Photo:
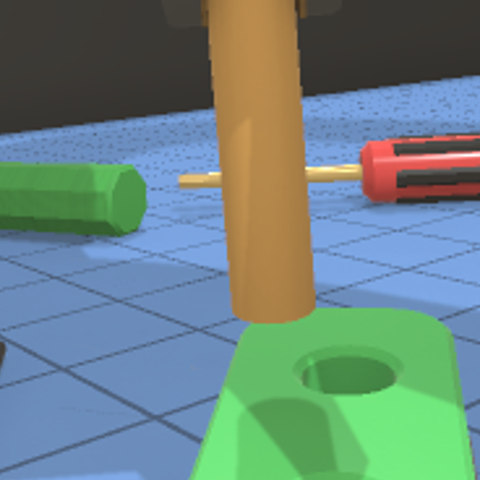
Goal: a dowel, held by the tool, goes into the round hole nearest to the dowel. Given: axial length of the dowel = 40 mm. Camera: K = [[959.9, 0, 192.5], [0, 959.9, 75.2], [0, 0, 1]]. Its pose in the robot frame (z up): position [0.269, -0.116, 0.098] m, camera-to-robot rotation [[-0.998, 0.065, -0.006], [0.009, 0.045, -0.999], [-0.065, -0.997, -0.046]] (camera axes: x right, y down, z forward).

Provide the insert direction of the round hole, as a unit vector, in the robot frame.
[-0.02, -0.10, -0.99]
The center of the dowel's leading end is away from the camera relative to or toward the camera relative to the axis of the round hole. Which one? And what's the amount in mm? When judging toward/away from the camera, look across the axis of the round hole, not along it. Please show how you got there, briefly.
Tip at (273, 306), round hole at (347, 368)
Gap along the axis ≈ 8.8 mm
Pushed straight in, it lands at (279, 385)
Its miss has a component of 13.8 px toward the camera
Scale that way ≈ 4.28 px/mm
Offset = 13.8 / 4.28 = 3.2 mm
Final answer: toward, 3.2 mm
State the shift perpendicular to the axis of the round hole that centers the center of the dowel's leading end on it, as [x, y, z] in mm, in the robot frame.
[-7.7, -2.4, 0.4]
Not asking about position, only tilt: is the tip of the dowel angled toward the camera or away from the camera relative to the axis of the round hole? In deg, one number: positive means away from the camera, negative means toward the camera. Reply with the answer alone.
0
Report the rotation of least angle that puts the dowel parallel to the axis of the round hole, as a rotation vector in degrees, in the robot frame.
[0, 0, 0]
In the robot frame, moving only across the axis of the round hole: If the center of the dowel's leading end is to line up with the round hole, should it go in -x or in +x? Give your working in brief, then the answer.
Move right ≈ 7.4 mm, along [-0.99, 0.11, 0.01]
Move away from the camera ≈ 3.2 mm, along [-0.11, -0.99, 0.10]
x: 7.4 × -0.99 + 3.2 × -0.11 = -7.7 mm
Final answer: -x
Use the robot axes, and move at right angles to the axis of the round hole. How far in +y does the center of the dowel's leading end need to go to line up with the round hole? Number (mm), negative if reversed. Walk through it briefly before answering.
Move right ≈ 7.4 mm, along [-0.99, 0.11, 0.01]
Move away from the camera ≈ 3.2 mm, along [-0.11, -0.99, 0.10]
y: 7.4 × 0.11 + 3.2 × -0.99 = -2.4 mm
Final answer: -2.4
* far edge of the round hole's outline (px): (344, 348)
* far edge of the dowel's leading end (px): (274, 291)
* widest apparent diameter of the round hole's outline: 94 px
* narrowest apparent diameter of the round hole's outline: 43 px
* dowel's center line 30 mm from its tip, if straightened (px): (251, 24)
